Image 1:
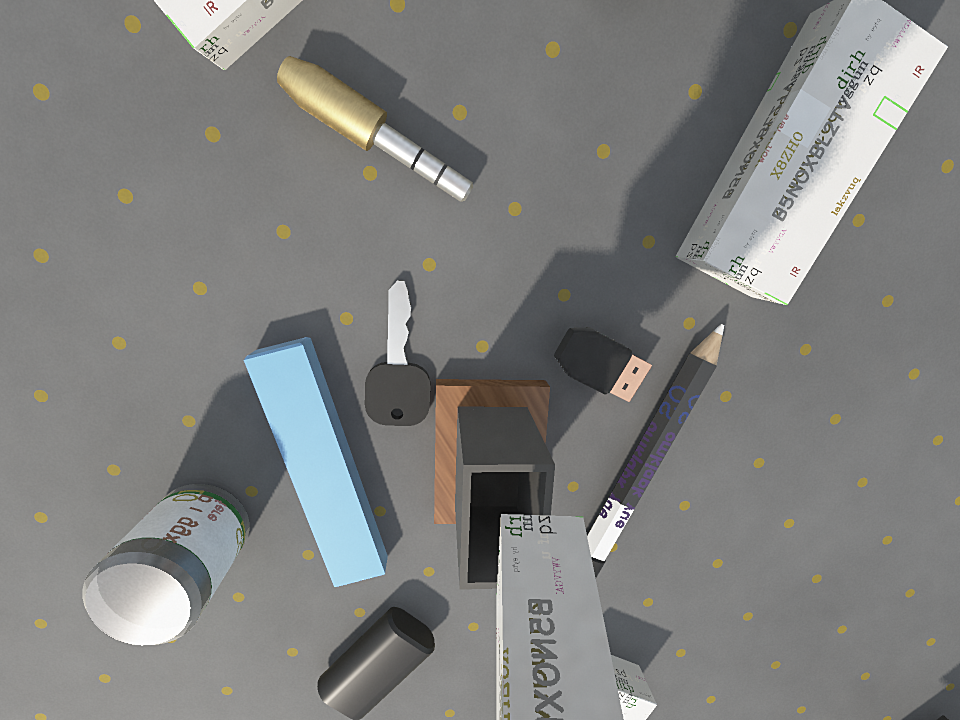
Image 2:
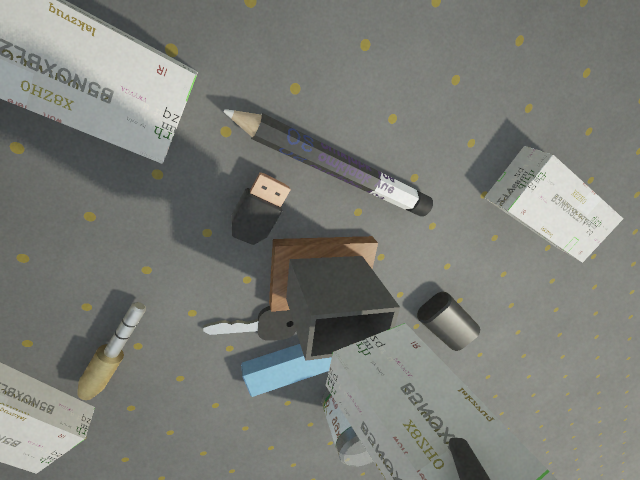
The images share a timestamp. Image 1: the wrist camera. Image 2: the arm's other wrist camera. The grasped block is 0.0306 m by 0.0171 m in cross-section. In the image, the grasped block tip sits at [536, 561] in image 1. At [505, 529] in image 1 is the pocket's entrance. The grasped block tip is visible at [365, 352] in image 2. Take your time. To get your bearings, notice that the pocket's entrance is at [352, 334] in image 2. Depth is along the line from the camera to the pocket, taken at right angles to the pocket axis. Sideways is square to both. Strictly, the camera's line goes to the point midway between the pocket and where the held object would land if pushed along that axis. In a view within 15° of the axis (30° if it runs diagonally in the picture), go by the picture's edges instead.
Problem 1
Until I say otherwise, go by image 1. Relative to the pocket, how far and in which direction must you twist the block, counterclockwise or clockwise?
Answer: Twist it 2° clockwise.
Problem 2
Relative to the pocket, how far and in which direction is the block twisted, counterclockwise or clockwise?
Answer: It's twisted 2° counterclockwise.
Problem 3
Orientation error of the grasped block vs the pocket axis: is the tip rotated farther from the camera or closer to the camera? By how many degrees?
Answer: closer, 13°
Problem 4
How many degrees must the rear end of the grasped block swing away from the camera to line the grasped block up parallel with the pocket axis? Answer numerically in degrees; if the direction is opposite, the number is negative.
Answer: -13
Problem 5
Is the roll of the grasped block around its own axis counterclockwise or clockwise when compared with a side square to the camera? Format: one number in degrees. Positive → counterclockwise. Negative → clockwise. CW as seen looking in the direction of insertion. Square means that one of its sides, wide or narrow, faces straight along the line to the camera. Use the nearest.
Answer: -7
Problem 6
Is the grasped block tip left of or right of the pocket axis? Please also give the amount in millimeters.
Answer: right, 5.2 mm
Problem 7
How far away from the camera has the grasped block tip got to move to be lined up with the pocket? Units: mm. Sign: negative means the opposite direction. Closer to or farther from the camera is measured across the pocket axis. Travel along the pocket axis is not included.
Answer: 0.1
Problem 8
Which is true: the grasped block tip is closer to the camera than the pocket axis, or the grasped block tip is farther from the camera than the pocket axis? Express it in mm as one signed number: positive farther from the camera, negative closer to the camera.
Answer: -0.1
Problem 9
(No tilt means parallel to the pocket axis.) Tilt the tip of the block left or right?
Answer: Left
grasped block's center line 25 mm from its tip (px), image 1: [546, 681]
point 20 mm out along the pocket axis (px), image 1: [518, 585]
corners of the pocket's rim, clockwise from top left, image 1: [471, 472], [546, 471], [537, 581], [467, 582]
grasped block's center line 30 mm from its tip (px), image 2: [427, 431]
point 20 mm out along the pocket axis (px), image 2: [373, 374]
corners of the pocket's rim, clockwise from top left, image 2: [315, 319], [394, 311], [385, 347], [310, 356]
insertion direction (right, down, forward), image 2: [-0.26, -0.47, 0.85]
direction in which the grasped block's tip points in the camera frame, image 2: [-0.49, -0.52, 0.70]
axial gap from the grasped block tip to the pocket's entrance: 14.6 mm
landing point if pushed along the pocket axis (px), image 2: [351, 324]
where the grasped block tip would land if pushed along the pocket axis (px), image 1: [525, 523]
